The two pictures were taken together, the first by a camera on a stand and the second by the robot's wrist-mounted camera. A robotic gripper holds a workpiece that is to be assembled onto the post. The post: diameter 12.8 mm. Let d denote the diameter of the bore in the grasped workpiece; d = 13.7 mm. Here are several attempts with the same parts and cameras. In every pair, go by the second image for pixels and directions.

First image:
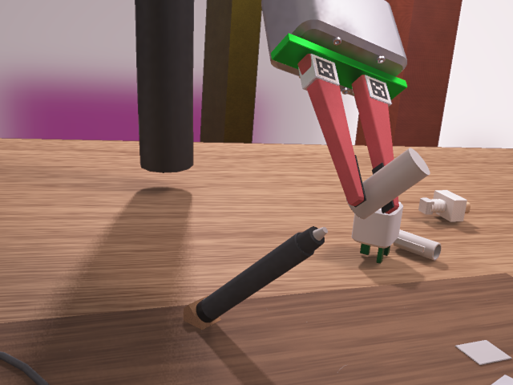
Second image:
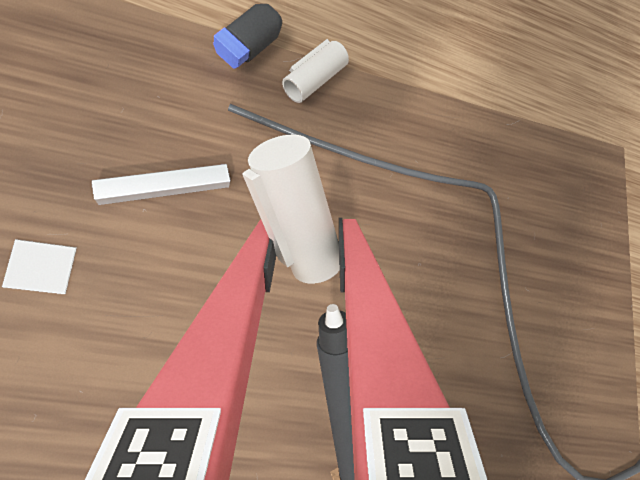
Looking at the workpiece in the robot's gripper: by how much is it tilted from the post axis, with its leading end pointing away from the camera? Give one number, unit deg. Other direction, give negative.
5.0

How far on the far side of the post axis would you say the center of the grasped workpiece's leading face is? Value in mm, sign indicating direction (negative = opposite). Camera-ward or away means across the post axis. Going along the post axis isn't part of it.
-2.7
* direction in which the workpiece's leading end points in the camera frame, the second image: [0.22, 0.73, 0.65]
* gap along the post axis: 22.1 mm

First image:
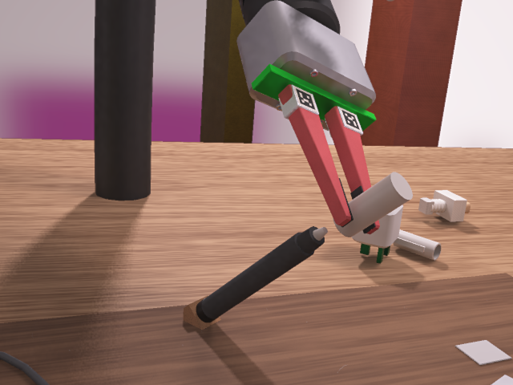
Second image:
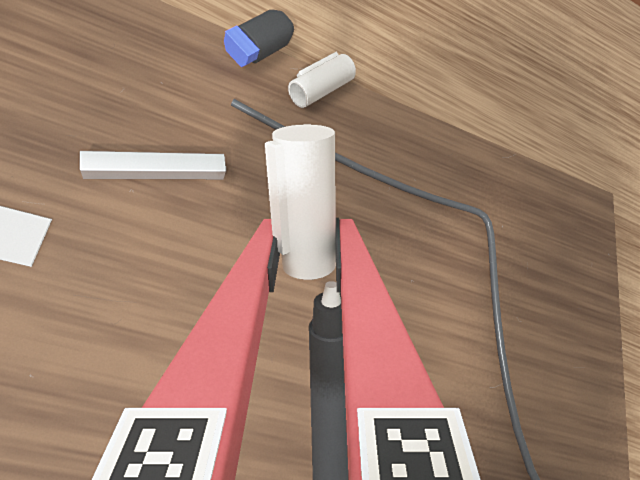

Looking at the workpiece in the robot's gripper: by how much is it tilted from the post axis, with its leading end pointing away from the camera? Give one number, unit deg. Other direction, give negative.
0.0

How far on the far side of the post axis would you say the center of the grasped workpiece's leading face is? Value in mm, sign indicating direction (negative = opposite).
-0.7
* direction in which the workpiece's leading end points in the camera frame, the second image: [0.02, 0.88, 0.48]
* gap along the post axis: 7.7 mm

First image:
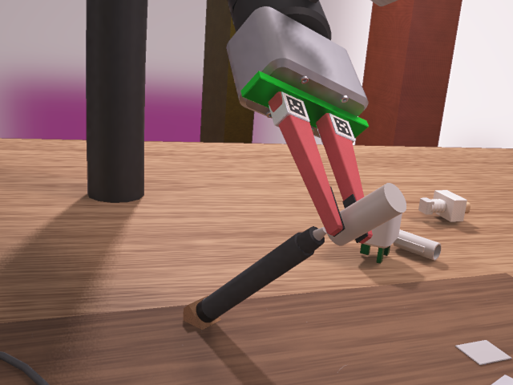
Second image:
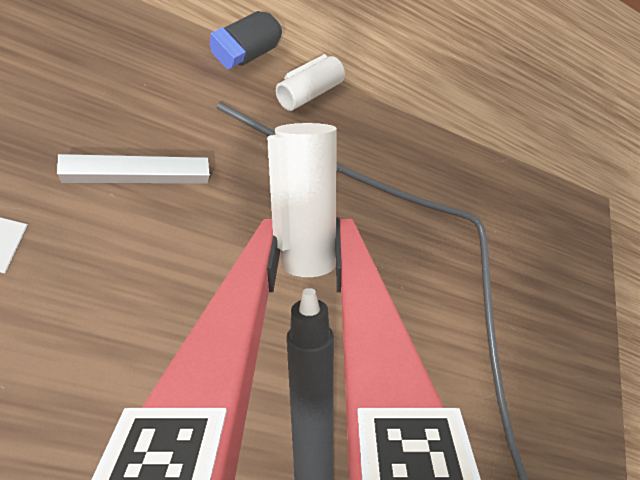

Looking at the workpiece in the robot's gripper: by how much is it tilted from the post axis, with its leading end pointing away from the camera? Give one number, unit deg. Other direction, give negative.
-3.8

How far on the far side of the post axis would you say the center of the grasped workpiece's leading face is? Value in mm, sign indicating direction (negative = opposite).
4.8
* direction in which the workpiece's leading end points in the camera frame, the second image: [0.00, 0.91, 0.41]
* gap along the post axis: 6.5 mm

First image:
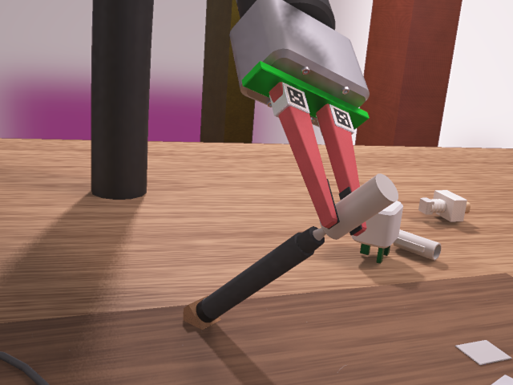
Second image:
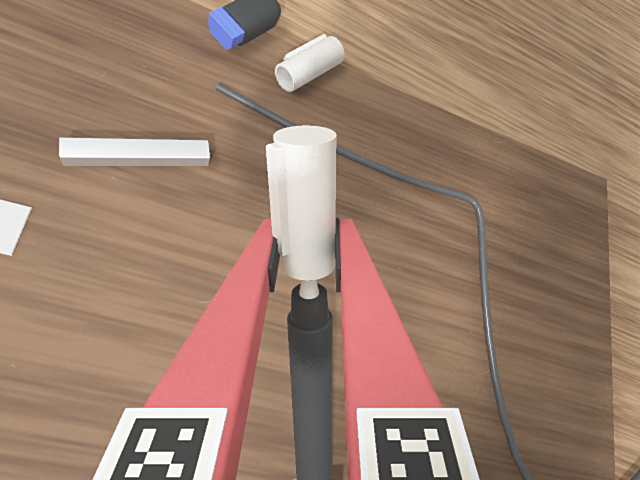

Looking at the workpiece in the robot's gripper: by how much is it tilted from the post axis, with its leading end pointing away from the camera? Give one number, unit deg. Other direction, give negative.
0.0

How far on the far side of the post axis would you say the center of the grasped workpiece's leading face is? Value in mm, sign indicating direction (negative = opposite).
0.0
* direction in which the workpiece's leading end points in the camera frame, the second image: [0.00, 0.86, 0.51]
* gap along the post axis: 4.0 mm
